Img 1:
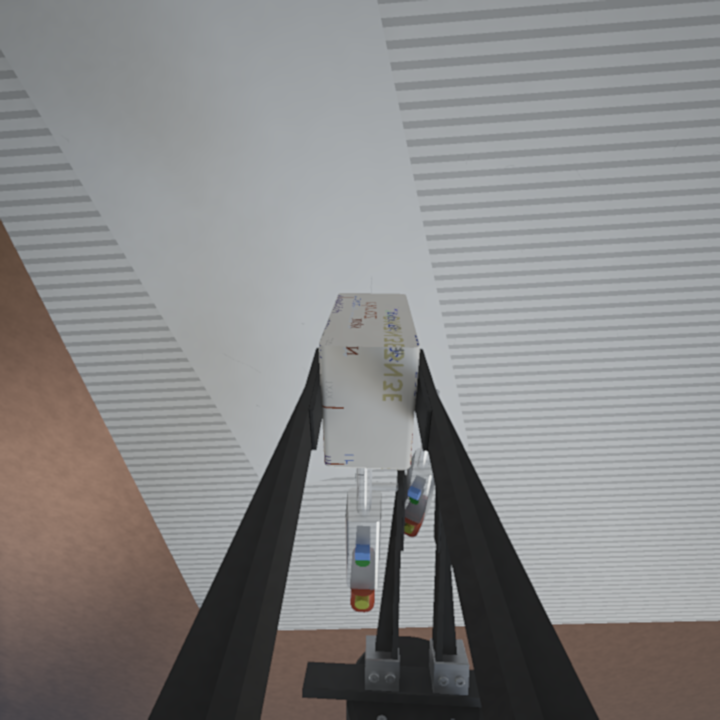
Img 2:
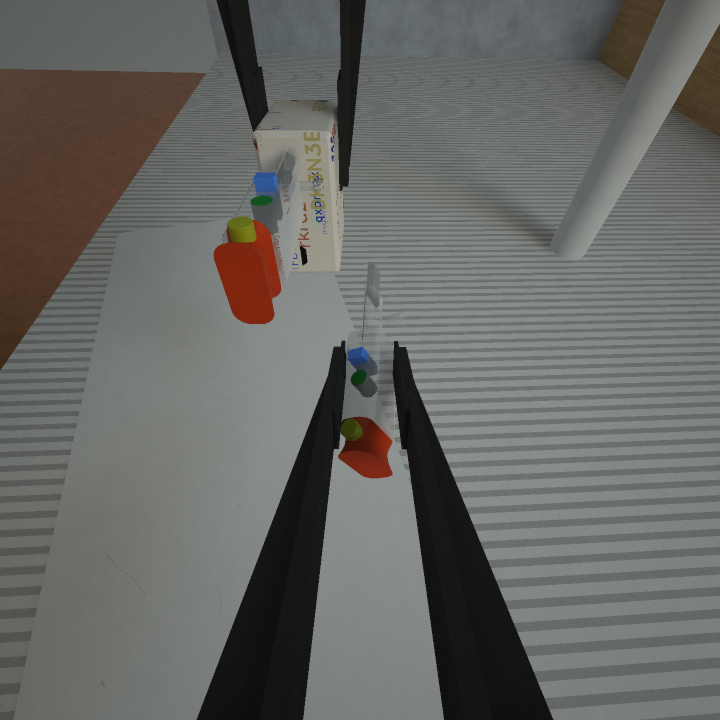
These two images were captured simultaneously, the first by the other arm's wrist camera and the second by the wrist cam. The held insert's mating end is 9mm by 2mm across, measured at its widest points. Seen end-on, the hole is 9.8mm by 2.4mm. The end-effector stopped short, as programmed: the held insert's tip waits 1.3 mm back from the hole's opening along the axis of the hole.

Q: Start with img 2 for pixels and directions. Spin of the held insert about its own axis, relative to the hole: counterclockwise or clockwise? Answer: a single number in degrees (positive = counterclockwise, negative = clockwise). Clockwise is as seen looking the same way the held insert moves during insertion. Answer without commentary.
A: 26
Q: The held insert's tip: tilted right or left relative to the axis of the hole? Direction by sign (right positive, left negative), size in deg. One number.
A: 1
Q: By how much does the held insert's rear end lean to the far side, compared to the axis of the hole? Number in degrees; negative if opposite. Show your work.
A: Tip at [374, 268]
50 mm back along its center line: [370, 365]
If it were straight, that would be at [376, 356]
The difference has a component of 10.6 px to the far side
At about 2.06 px/mm, that's 10.6 / 2.06 = 5.1 mm
Its rear end leans asin(5.1 / 50) = 6° that way, so its tip points to the near side
Final answer: 6
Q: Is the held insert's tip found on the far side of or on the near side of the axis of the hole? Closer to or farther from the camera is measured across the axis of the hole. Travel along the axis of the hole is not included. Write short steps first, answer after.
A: Img 2: tip at [374, 268], hole at [303, 255]
Img 1: tip at [435, 394], hole at [367, 395]
Let g be the gap along the axis, d the offset away from img 2's camera, and s the offset to the right in img 2
s ≈ 29.7 mm
In img 2 it looks -2.5 mm out along the axis: 0.55 g + 0.83 d - 0.15 s = -2.5
In img 1 it looks -1.2 mm out along the axis: 0.86 g - 0.51 d - 0.06 s = -1.2
Solving: g = 1.5 mm, d = 1.4 mm
Final answer: Far side
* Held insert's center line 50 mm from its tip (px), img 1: [421, 475]
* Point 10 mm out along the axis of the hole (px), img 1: [367, 416]
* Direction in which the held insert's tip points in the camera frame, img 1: [0.04, -0.87, -0.49]
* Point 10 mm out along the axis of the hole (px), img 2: [300, 269]
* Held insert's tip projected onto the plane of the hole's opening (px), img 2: [374, 266]
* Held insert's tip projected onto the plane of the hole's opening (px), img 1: [436, 391]
